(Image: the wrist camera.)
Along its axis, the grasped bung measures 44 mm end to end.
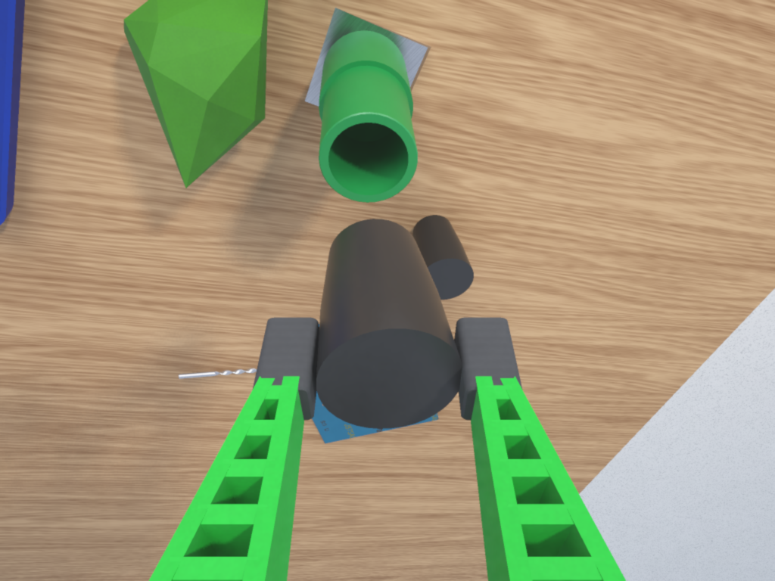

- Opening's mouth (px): (368,160)
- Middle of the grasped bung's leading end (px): (373,257)
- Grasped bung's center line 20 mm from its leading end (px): (380,306)
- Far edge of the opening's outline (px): (370,195)
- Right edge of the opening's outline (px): (408,158)
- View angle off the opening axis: 28 degrees
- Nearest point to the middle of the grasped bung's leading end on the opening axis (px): (373,271)
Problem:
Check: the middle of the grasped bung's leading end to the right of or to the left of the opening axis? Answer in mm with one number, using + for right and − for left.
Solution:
0.2
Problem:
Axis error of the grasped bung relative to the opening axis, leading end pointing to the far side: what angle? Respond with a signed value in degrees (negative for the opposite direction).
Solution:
2
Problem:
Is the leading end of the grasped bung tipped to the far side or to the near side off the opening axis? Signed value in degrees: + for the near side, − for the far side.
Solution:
-2
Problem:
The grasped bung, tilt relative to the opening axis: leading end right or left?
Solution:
Left
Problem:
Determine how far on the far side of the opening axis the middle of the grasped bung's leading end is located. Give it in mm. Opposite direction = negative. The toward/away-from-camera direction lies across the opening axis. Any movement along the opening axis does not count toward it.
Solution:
-4.8
